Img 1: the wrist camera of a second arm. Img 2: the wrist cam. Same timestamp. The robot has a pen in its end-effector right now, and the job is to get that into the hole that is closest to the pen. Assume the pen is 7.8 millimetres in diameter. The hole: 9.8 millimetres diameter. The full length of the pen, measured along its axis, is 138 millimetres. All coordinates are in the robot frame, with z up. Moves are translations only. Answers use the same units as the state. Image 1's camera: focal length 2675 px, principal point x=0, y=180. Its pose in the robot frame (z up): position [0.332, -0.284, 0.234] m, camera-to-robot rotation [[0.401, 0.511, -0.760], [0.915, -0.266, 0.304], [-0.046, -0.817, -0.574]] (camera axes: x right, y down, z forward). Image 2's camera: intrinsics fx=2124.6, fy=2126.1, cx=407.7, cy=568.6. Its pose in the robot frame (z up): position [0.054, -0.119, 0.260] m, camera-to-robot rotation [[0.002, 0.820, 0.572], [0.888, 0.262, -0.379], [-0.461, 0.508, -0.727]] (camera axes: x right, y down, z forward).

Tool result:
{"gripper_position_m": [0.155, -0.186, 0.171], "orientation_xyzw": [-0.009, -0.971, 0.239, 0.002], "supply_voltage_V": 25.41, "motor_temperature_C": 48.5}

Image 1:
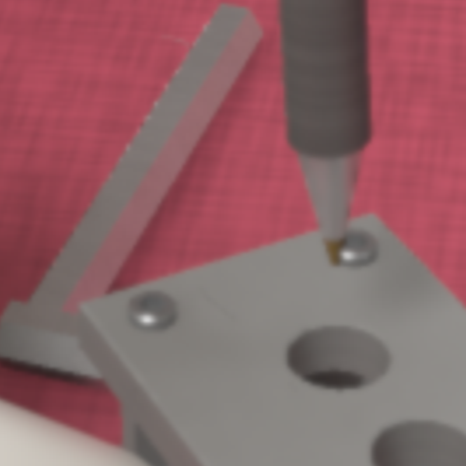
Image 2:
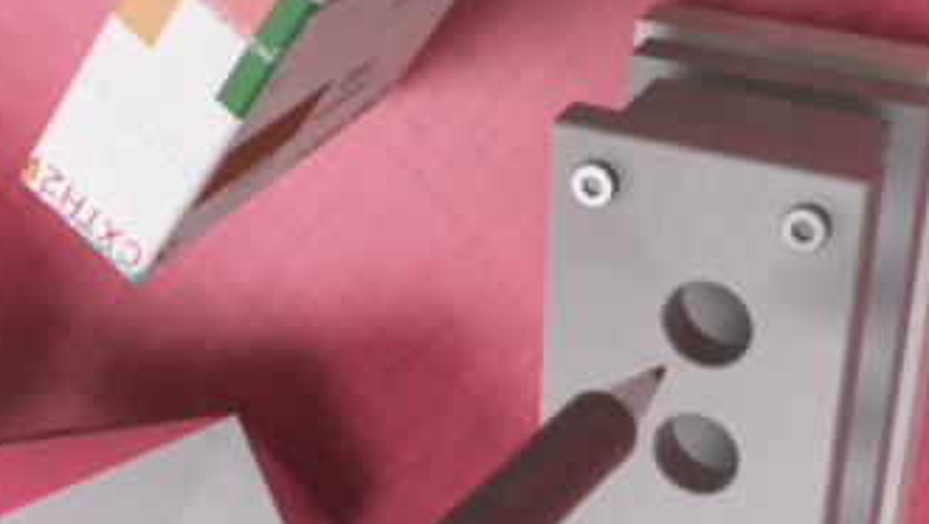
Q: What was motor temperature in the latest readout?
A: 48.5 C
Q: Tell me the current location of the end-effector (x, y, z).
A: [0.155, -0.186, 0.171]
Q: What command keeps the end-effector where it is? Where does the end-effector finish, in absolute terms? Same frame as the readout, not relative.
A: [0.155, -0.186, 0.171]
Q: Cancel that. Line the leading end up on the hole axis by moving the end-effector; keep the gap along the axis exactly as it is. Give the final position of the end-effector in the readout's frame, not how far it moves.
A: [0.155, -0.185, 0.171]
